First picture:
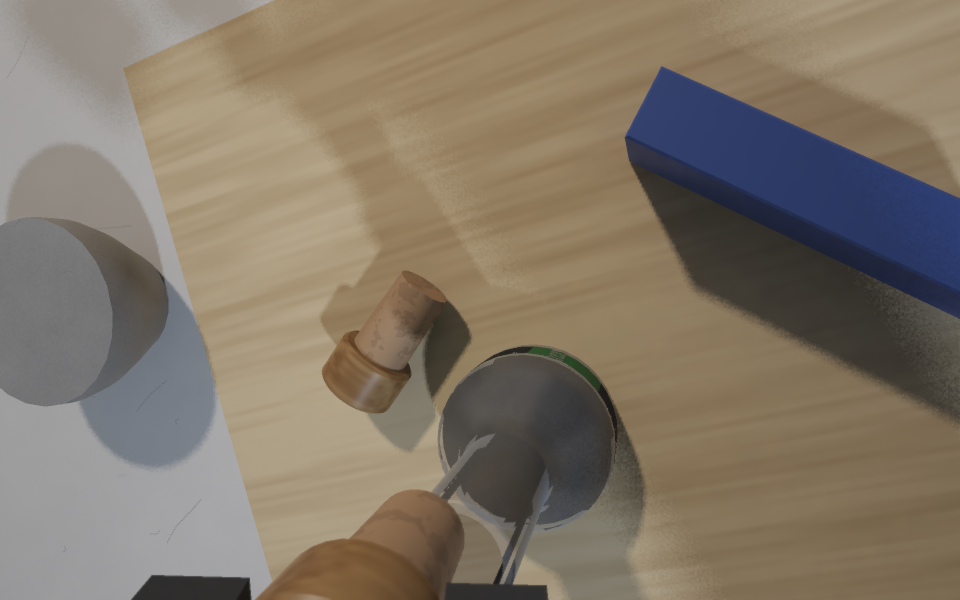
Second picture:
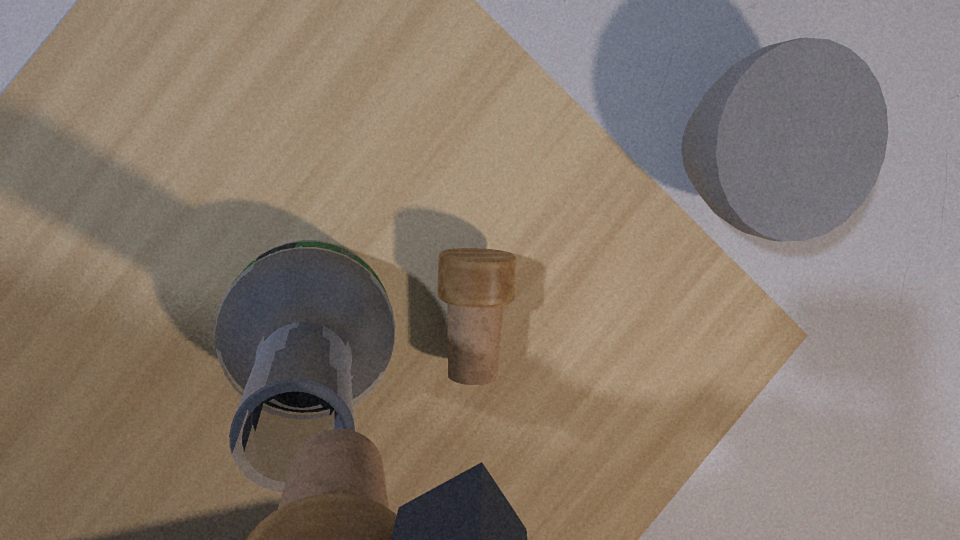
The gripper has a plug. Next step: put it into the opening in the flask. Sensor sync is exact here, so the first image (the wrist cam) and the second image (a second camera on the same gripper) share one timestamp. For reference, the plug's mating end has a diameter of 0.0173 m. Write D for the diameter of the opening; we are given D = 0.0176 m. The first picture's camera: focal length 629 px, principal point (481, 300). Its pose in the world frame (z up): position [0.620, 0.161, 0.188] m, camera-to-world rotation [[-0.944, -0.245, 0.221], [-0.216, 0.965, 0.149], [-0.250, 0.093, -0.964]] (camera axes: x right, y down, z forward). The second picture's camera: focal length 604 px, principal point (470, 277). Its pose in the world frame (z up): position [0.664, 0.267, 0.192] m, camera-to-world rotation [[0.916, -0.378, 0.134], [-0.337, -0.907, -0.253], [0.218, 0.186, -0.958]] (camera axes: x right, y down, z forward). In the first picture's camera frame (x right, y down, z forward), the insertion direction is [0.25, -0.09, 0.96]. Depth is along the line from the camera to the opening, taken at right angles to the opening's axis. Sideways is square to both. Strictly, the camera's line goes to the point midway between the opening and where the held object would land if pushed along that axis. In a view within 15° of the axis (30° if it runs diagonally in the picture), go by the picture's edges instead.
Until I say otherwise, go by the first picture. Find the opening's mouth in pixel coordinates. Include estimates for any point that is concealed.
(454, 560)

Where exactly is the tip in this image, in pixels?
(418, 534)

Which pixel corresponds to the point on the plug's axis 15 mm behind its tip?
(388, 582)

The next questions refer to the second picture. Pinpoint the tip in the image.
(337, 470)

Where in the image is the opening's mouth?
(293, 437)

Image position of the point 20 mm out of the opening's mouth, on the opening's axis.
(285, 496)

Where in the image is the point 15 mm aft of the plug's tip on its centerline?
(333, 523)

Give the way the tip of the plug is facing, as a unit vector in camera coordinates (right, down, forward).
[-0.17, -0.22, 0.96]

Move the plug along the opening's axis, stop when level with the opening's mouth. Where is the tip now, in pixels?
(337, 453)

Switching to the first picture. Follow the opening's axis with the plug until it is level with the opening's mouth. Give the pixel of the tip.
(431, 518)

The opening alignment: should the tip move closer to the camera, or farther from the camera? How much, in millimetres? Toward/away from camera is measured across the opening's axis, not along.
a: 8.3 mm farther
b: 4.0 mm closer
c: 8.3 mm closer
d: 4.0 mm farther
d

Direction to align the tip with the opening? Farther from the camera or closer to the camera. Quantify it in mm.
farther, 4.0 mm

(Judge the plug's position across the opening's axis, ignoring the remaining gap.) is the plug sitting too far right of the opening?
no

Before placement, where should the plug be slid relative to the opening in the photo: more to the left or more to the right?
It should be slid more to the right.
